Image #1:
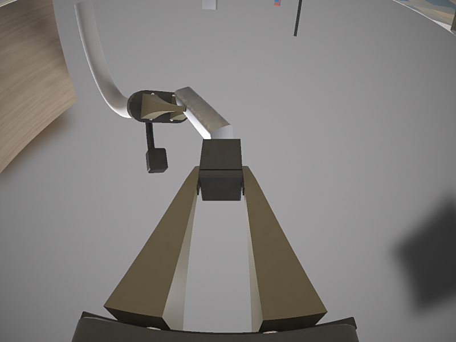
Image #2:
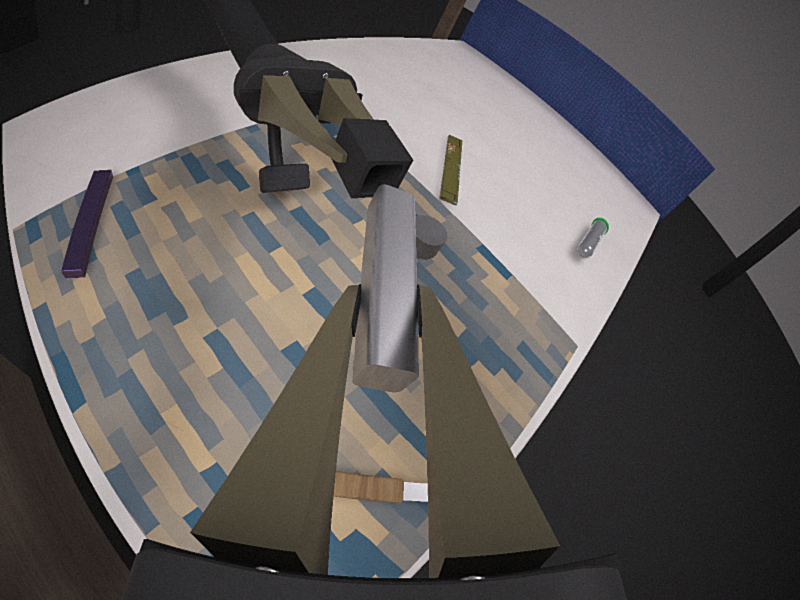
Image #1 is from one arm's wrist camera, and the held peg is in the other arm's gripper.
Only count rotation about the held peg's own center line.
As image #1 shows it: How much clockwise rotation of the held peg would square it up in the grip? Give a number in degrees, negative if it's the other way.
25

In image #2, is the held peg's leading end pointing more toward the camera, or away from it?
away
